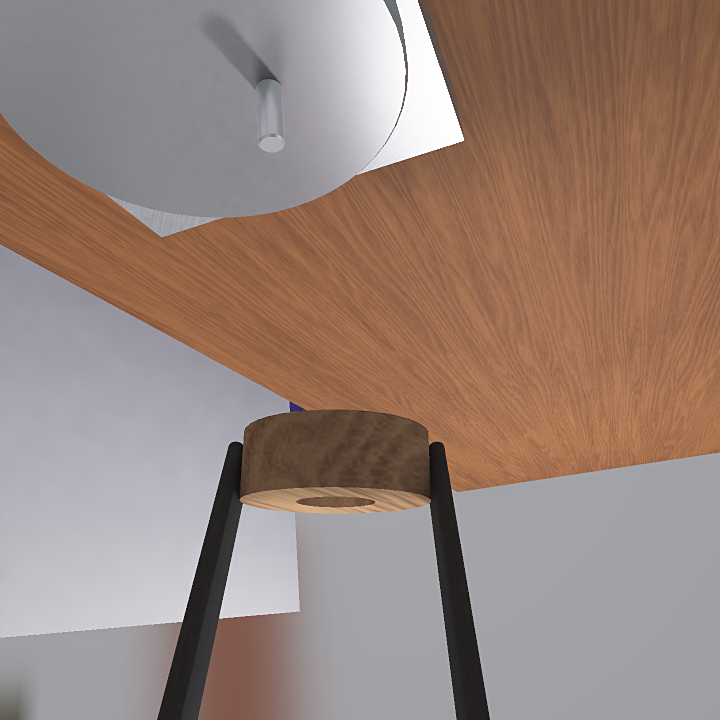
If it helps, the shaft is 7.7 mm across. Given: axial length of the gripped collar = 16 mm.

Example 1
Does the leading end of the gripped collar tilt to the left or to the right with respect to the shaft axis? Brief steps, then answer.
Leading end at [336, 434]
10 mm back along its center line: [336, 474]
If it were straight, that would be at [339, 474]
The difference has a component of 3.6 px to the left
At about 4.17 px/mm, that's 3.6 / 4.17 = 0.9 mm
Its back end leans asin(0.9 / 10) = 5° that way, so its leading end points to the right
=> Right
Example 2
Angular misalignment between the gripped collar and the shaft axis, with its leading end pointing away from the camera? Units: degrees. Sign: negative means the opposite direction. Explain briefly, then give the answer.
Leading end at [336, 434]
10 mm back along its center line: [336, 474]
If it were straight, that would be at [339, 474]
The difference has a component of 0.2 px further from the camera
At about 0.85 px/mm, that's 0.2 / 0.85 = 0.2 mm
Its back end leans asin(0.2 / 10) = 1° that way, so its leading end points nearer to the camera
=> -1
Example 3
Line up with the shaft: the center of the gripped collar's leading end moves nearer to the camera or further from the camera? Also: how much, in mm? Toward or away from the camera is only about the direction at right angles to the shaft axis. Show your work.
Leading end at [336, 434], shaft at [271, 144]
Gap along the axis ≈ 84.5 mm
Pushed straight on, it lands at [315, 156]
Its miss has a component of 13.5 px further from the camera
Scale that way ≈ 2.35 px/mm
Offset = 13.5 / 2.35 = 5.7 mm
=> Nearer, 5.7 mm
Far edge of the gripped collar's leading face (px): [335, 453]
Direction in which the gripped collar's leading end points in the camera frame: [0.00, -0.94, 0.35]
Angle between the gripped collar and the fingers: 36°
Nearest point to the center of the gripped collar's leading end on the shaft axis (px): [284, 431]
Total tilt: 5°
